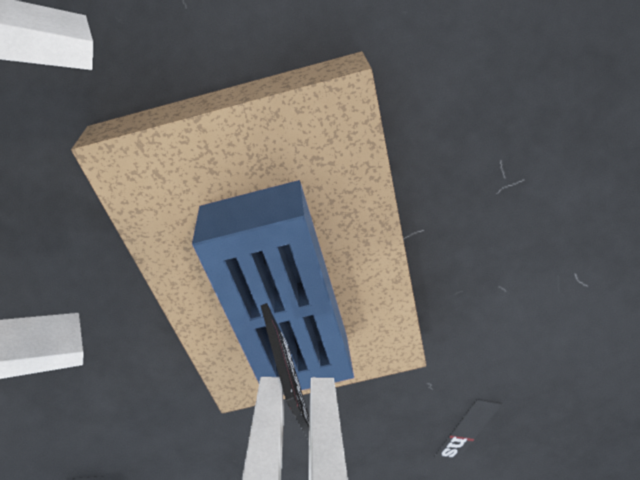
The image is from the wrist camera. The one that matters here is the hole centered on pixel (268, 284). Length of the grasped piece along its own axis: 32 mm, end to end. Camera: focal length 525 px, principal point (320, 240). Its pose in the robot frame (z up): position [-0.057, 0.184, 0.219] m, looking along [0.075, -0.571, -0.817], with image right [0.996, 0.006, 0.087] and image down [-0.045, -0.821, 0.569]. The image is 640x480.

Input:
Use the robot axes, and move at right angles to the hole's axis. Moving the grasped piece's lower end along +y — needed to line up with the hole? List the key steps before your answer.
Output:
Move right ≈ -1.7 mm, along [1.00, -0.03, 0.00]
Move farther from the camera ≈ -5.8 mm, along [-0.03, -1.00, 0.00]
y: -1.7 × -0.03 + -5.8 × -1.0 = 5.9 mm
Answer: Yes

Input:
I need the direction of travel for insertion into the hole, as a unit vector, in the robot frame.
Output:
[0.00, 0.00, -1.00]

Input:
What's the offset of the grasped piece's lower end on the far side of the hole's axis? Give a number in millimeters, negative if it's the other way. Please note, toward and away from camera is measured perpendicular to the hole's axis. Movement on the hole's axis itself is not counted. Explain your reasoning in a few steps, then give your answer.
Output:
Leading end at (275, 327), hole at (268, 284)
Gap along the axis ≈ 13.5 mm
Pushed straight in, it lands at (274, 297)
Its miss has a component of 13.9 px farther from the camera
Scale that way ≈ 2.4 px/mm
Offset = 13.9 / 2.4 = 5.8 mm
Answer: 5.8

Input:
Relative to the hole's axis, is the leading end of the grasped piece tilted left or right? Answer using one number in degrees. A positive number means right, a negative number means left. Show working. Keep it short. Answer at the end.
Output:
Leading end at (275, 327)
30 mm back along its center line: (299, 414)
If it were straight, that would be at (277, 410)
The difference has a component of 22.7 px right
At about 3.88 px/mm, that's 22.7 / 3.88 = 5.9 mm
Its rear end leans asin(5.9 / 30) = 11° that way, so its leading end points left
Answer: -11

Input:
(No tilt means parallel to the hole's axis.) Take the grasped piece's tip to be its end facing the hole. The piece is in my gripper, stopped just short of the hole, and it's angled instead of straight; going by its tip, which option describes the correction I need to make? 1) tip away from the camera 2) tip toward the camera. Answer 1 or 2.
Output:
1

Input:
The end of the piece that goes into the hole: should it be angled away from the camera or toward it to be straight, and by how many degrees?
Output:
Away from the camera, 6°

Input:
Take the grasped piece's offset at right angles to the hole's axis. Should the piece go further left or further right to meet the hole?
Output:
left

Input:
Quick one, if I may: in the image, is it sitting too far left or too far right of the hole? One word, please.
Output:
right

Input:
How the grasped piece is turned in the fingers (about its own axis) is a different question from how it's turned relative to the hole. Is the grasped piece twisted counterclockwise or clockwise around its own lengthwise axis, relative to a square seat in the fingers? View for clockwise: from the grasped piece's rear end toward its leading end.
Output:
Counterclockwise

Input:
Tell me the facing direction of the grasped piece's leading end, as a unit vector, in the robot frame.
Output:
[-0.19, 0.11, -0.97]
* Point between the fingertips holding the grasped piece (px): (296, 399)
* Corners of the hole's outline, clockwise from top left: (250, 254), (262, 251), (285, 311), (274, 313)
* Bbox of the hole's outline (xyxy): [250, 251, 285, 313]
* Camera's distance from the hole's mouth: 16.7 cm
